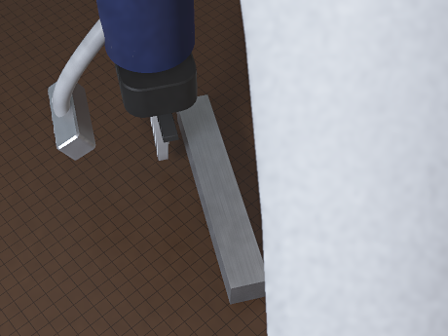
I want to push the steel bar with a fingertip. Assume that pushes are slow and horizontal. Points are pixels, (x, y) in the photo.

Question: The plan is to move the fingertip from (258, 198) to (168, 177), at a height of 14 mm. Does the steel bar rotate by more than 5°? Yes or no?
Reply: No
